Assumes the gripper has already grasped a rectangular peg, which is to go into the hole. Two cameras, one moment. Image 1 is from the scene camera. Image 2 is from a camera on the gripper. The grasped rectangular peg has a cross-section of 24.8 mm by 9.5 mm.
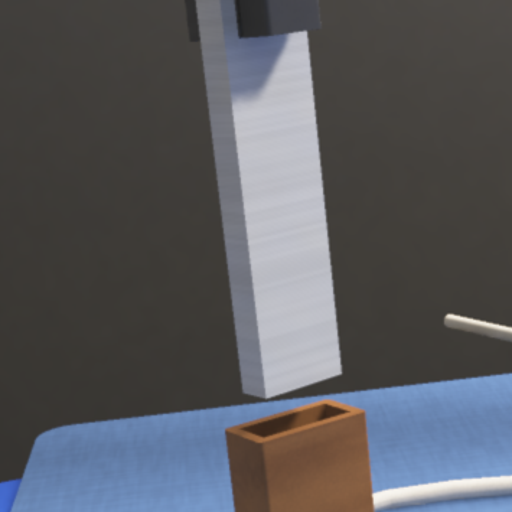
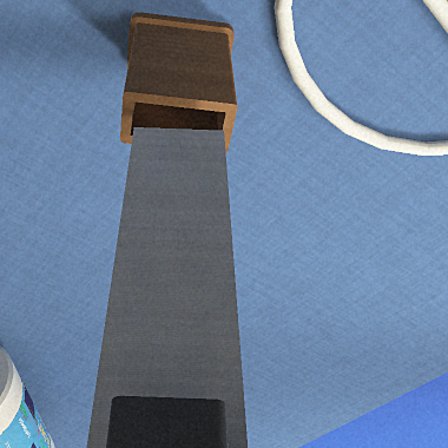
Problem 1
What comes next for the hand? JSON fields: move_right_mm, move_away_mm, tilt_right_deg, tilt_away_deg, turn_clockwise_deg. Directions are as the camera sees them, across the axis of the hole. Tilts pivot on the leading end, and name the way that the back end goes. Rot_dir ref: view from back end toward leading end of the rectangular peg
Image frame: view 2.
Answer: {"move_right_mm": -0.5, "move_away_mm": 0.0, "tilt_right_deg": 0, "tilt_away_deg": 0, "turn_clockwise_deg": 5}
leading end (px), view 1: [292, 383]
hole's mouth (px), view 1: [295, 420]
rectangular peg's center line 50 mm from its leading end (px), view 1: [271, 188]
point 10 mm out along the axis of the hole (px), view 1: [291, 382]
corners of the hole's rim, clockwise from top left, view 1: [238, 428], [325, 403], [350, 411], [263, 437]
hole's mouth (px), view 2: [177, 124]
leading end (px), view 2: [178, 143]
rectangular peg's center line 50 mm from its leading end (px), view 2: [173, 277]
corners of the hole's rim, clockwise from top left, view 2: [133, 101], [226, 112], [219, 145], [130, 135]
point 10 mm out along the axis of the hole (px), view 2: [176, 143]
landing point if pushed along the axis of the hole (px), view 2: [179, 124]
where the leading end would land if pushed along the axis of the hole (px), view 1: [296, 419]
